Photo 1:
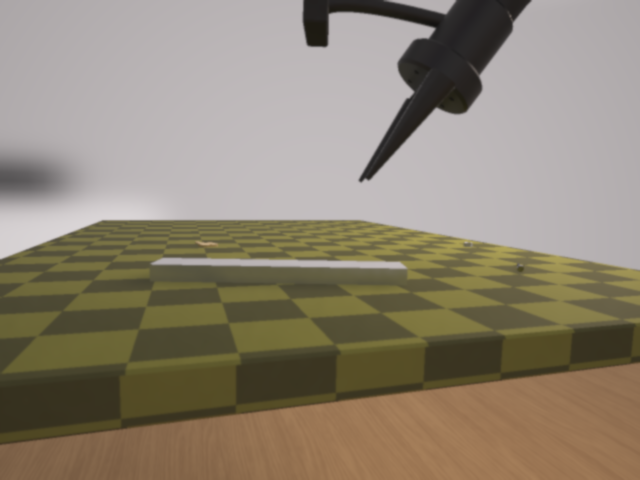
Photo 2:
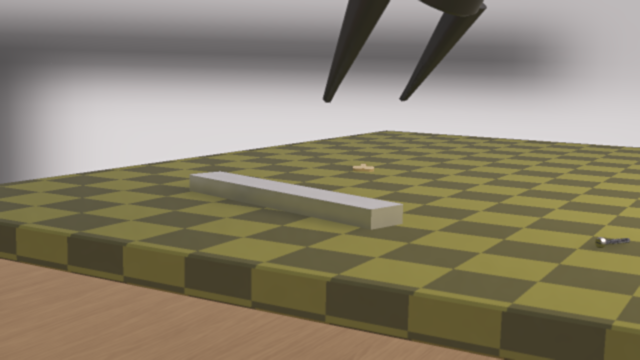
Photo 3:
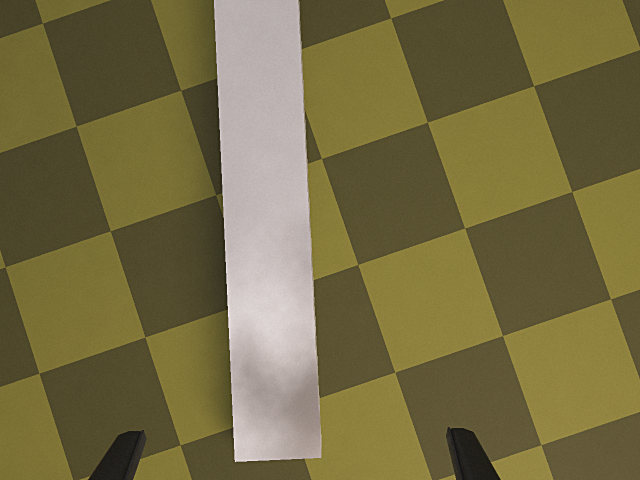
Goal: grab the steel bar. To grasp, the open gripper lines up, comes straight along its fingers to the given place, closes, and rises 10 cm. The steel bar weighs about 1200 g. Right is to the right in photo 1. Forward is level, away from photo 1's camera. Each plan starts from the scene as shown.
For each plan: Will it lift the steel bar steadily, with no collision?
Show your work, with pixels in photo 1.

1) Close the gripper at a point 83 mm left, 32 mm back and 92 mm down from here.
Open fingertips: [270, 284] and [280, 267]
Their height above the table: 7 mm
Way in: clear.
The fingers overlap it by 13 mm from their tips.
Width at the pads: 39 mm
Once gripped, the pads press on it head-on.
Weight: about 1200 g
Center of mass: [280, 271]
The pads can hold that.
Answer: Yes

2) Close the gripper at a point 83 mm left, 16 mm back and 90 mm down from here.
Open fingertips: [272, 278] and [282, 263]
Their height above the table: 9 mm
Way in: clear.
The fingers overlap it by 10 mm from their tips.
Width at the pads: 38 mm
Once gripped, the pads press on it head-on.
Weight: about 1200 g
Center of mass: [280, 271]
The pads can hold that.
Answer: Yes

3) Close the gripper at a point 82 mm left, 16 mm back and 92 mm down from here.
Open fingertips: [273, 280] and [283, 264]
Their height above the table: 7 mm
Way in: clear.
The fingers overlap it by 13 mm from their tips.
Width at the pads: 39 mm
Once gripped, the pads press on it head-on.
Weight: about 1200 g
Center of mass: [280, 271]
The pads can hold that.
Answer: Yes

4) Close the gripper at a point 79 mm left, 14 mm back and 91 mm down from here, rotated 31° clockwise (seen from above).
Open fingertips: [253, 277] and [306, 265]
Their height above the table: 8 mm
Way in: clear.
The fingers overlap it by 12 mm from their tips.
They meet a corner or a slope.
That's too steep for friction to hold.
Answer: No

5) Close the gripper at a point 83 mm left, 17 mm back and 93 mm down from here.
Open fingertips: [272, 282] and [282, 266]
Their height above the table: 6 mm
Way in: clear.
The fingers overlap it by 14 mm from their tips.
Width at the pads: 38 mm
Once gripped, the pads press on it head-on.
Weight: about 1200 g
Center of mass: [280, 271]
The pads can hold that.
Answer: Yes

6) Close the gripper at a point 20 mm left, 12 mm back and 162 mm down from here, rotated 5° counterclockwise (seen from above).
Open fingertips: [335, 327] and [344, 356]
Their height above the table: -63 mm
Way in: a finger hits the table at [396, 289].
Answer: No
